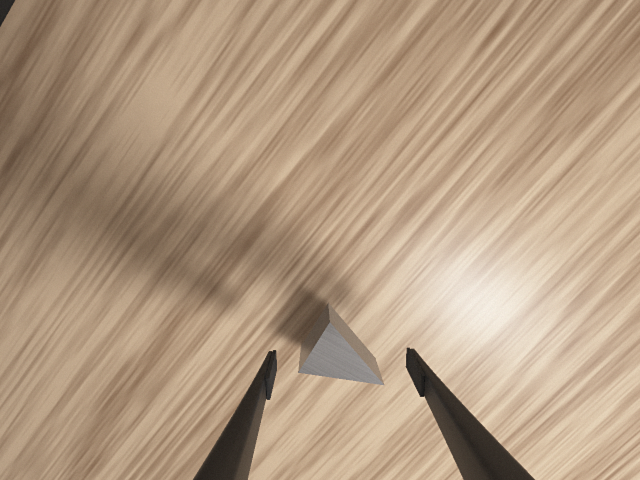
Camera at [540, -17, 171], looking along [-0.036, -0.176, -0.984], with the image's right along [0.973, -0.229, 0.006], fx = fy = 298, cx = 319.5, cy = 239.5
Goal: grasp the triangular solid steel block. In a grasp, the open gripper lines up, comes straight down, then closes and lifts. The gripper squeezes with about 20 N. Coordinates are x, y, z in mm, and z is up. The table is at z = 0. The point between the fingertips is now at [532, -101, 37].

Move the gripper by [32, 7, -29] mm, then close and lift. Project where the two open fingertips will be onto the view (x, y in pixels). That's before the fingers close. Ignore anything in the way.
[333, 309] and [443, 307]

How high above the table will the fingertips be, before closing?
8 mm

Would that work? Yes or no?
No
